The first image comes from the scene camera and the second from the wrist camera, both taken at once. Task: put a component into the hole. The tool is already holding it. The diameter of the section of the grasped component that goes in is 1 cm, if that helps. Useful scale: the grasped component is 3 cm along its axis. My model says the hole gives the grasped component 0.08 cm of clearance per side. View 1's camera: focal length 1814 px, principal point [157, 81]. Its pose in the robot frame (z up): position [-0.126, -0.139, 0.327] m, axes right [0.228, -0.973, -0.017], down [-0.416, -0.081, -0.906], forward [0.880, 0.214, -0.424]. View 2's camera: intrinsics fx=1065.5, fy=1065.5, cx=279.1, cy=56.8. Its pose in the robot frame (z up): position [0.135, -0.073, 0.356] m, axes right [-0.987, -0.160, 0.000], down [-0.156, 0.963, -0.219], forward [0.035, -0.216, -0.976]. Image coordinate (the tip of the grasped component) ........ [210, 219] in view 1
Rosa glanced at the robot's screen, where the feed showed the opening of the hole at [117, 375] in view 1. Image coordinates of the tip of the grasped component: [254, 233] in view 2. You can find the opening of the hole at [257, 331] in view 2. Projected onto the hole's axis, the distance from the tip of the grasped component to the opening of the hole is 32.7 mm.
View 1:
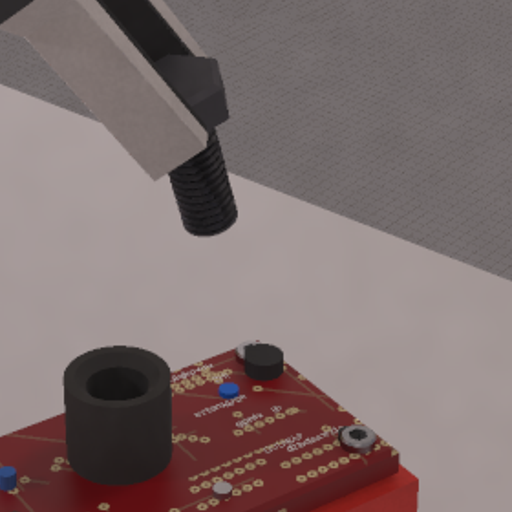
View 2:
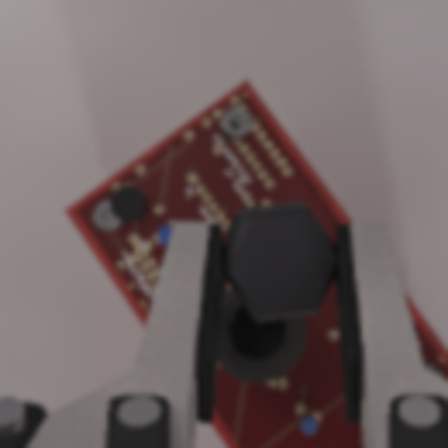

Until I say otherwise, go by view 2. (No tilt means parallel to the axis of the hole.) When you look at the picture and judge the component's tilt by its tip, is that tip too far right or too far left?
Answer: The tip is too far left.

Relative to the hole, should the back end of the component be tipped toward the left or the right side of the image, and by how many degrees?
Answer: Toward the left side, 9.3 degrees

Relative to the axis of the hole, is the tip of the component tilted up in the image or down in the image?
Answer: up

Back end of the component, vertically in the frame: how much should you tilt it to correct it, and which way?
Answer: 11.8°, up

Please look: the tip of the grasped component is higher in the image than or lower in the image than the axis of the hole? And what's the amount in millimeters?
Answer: higher, 17.1 mm

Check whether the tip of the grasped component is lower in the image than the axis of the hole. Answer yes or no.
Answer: no
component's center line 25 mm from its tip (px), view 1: [178, 103]
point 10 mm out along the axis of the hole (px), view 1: [115, 328]
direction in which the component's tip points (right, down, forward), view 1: [0.23, 0.81, 0.54]
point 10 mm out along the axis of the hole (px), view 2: [256, 332]
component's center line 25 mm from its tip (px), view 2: [278, 259]
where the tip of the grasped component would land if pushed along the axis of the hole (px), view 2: [258, 242]
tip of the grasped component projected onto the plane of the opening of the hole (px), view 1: [211, 378]

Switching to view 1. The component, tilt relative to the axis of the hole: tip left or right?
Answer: right

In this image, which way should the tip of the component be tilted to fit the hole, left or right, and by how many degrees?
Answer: Left, 12.5 degrees
